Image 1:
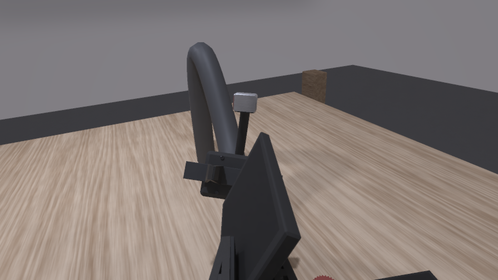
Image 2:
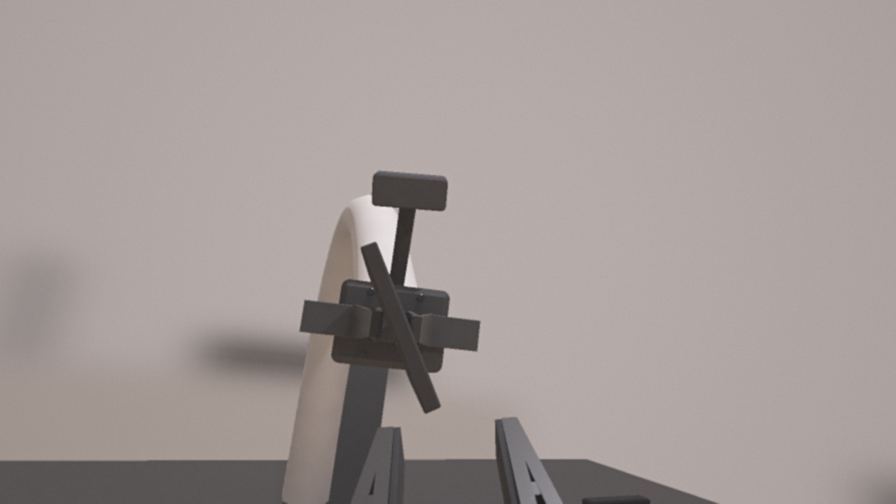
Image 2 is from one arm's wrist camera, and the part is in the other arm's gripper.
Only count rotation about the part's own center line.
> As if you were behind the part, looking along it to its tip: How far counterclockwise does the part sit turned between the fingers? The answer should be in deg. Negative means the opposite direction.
-28.7
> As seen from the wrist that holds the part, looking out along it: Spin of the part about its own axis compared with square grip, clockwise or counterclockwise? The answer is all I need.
clockwise
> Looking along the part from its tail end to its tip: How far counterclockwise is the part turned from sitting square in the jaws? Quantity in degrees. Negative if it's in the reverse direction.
-28.7
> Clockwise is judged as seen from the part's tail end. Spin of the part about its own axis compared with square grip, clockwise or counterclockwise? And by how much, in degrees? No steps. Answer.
clockwise, 28.7°
